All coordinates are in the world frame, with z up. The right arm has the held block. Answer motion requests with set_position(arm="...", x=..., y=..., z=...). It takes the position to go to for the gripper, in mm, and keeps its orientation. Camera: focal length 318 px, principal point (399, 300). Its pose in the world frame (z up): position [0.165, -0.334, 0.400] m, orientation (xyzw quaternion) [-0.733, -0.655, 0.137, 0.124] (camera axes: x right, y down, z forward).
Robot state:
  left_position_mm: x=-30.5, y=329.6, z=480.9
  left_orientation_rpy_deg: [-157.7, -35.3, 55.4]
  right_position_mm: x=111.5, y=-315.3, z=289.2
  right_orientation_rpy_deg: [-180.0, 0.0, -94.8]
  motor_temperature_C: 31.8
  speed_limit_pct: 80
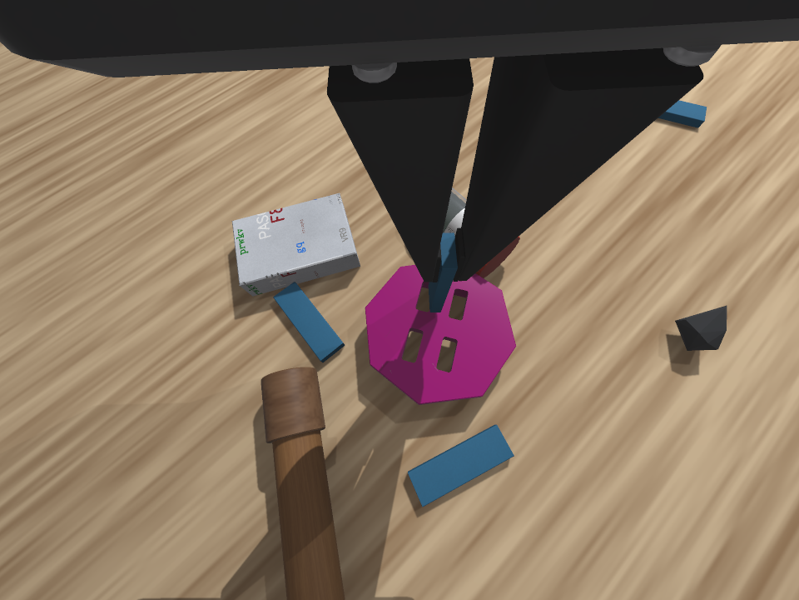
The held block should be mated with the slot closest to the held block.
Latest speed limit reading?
80%

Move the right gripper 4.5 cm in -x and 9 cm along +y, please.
set_position(arm="right", x=66.5, y=-225.3, z=289.2)
